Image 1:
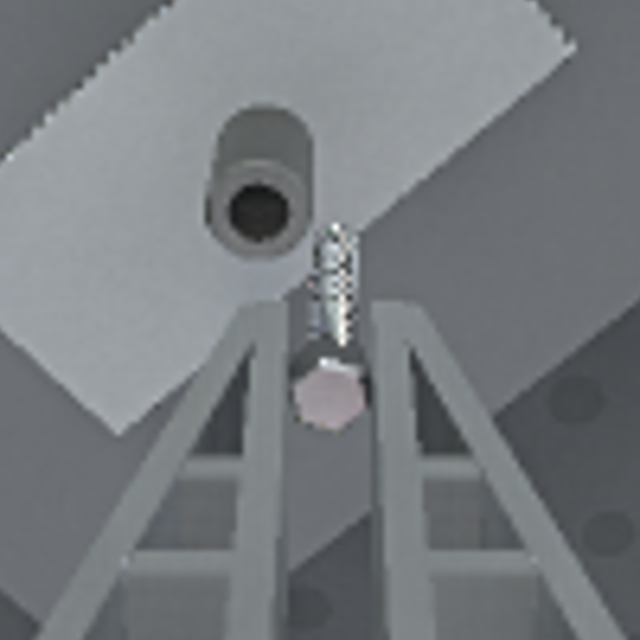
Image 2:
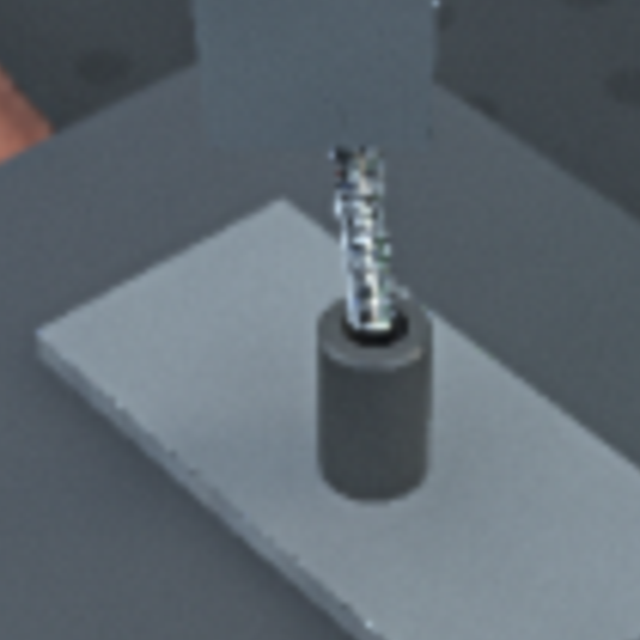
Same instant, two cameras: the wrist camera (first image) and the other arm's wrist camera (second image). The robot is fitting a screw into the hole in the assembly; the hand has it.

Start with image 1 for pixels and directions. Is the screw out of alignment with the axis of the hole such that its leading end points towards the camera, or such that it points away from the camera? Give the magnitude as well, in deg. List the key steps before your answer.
Leading end at [334, 242]
20 mm back along its center line: [329, 396]
If it were straight, that would be at [335, 373]
The difference has a component of 23.6 px away from the camera
At about 14.8 px/mm, that's 23.6 / 14.8 = 1.6 mm
Its rear end leans asin(1.6 / 20) = 5° that way, so its leading end points towards the camera
Answer: 5° towards
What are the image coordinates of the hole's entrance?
[258, 213]
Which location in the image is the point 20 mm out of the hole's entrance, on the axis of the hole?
[246, 333]
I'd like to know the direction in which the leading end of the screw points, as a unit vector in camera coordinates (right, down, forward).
[0.02, -0.49, 0.87]
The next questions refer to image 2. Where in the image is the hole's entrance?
[375, 325]
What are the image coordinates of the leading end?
[373, 318]
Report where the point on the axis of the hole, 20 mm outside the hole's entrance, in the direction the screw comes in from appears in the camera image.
[377, 78]
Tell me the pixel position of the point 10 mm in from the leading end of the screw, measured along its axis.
[361, 192]
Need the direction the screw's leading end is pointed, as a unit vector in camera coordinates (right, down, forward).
[0.11, 0.67, 0.74]
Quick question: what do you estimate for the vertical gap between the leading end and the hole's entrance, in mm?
5.6
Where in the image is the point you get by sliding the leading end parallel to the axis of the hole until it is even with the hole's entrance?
[372, 382]
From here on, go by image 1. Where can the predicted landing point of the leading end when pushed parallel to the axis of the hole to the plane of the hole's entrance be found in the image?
[334, 212]
